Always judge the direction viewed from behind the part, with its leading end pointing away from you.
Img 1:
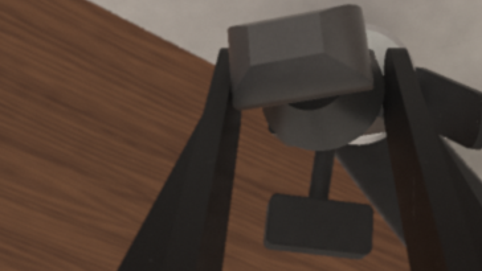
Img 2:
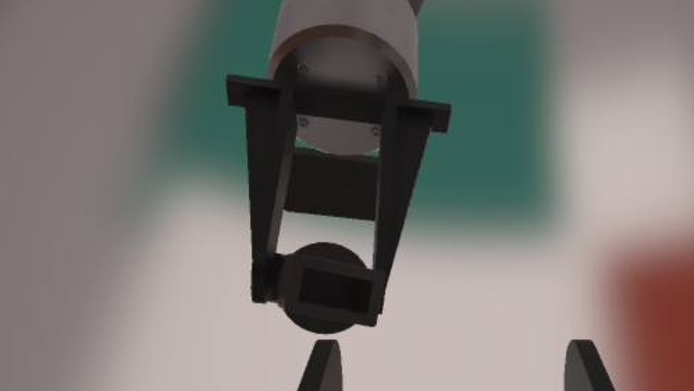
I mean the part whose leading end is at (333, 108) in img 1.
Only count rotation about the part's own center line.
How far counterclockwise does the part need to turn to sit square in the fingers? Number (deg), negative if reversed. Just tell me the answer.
-6
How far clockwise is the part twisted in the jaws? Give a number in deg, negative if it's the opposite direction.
-6
